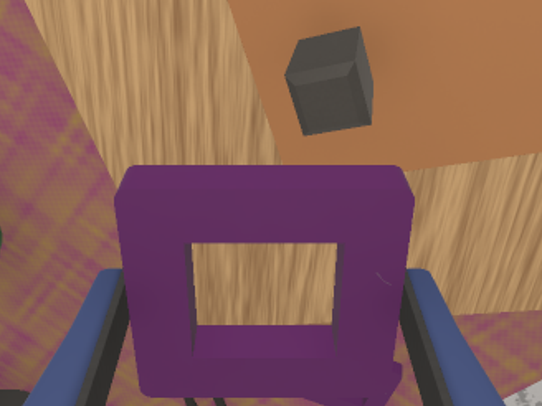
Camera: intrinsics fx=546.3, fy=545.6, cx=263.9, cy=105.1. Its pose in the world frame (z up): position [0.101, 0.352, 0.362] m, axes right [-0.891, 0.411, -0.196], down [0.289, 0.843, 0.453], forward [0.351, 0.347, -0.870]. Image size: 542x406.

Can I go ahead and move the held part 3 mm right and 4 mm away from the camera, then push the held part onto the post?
No. Tilt the held part's rear end 10.7° left and 4.7° away from the camera, pivoting on its leading end. Roll it 17.2° counterclockwise, as seen from its rear end. Then make that move, and slide it straight on.

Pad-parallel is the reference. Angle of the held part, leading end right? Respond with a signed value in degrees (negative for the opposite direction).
0.0

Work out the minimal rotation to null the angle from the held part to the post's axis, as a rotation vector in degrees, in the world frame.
[2, 11, 0]

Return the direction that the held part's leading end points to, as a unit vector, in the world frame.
[0.20, -0.04, -0.98]

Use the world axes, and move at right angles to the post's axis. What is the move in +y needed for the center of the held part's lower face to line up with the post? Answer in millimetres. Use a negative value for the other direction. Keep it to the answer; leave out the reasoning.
5

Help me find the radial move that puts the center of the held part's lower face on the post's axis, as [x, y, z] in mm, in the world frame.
[-0.2, 5.3, 0.0]

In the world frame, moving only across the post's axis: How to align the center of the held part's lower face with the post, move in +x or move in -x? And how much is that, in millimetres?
0 mm
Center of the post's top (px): (327, 104)
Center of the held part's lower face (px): (264, 272)
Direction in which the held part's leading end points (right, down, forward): [0.00, -0.42, 0.91]

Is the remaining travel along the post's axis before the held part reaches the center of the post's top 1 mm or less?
No
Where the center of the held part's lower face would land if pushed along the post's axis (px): (316, 82)
